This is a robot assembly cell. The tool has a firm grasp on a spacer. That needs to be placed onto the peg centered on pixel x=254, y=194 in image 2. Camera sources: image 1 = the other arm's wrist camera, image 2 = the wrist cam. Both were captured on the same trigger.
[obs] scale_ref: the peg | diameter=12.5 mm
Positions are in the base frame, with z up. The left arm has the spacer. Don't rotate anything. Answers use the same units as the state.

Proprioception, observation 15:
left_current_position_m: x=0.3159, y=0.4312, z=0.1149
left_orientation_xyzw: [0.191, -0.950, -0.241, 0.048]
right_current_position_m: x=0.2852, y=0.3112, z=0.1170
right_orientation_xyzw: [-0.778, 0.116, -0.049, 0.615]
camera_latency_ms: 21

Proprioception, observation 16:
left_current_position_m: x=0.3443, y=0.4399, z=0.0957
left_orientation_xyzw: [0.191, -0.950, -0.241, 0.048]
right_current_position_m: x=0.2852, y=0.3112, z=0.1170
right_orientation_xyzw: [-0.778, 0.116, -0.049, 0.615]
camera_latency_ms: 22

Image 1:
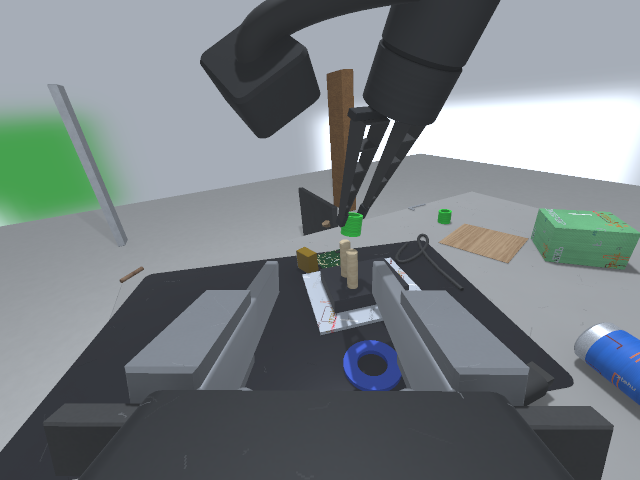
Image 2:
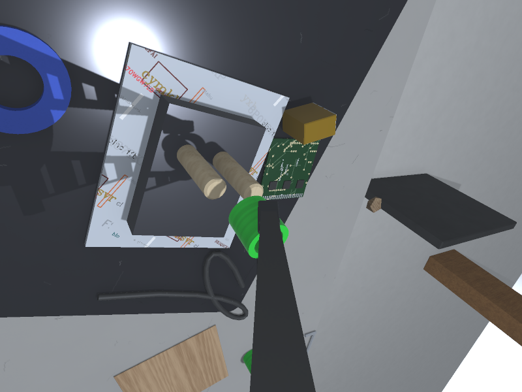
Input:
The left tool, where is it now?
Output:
x=0.3443, y=0.4399, z=0.0957
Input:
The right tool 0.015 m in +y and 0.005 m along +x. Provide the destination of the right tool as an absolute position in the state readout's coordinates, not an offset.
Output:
x=0.2902, y=0.3262, z=0.1170
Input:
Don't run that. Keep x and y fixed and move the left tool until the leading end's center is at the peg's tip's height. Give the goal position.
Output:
x=0.3443, y=0.4399, z=0.0823
